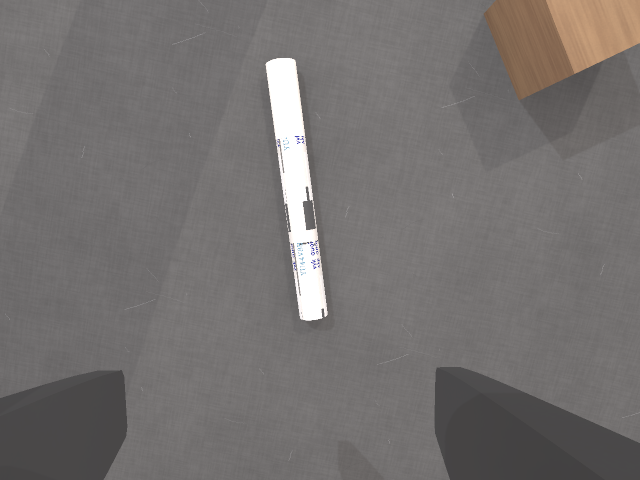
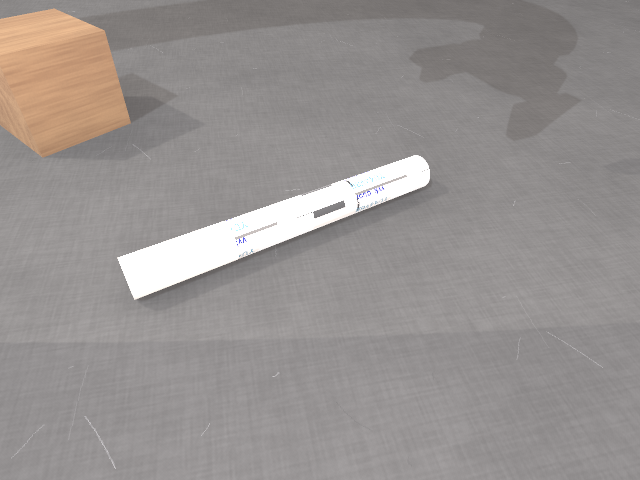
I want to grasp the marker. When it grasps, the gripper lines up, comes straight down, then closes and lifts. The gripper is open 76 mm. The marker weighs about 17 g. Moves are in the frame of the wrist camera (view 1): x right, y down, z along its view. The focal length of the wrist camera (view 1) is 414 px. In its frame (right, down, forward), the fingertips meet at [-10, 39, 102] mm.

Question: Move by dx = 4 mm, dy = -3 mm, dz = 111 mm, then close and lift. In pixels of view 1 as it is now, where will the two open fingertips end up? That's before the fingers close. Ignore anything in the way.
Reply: [234, 312] and [382, 311]

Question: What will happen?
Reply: The fingers miss it, and close on air.
